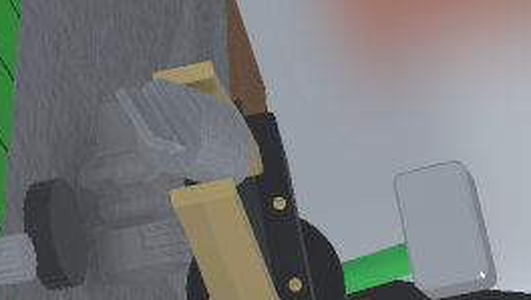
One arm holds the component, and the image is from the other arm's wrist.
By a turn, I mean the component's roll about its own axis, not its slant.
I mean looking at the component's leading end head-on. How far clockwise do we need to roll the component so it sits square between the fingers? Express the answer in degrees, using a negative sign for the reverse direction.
26
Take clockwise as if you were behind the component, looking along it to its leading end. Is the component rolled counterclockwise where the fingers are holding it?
No
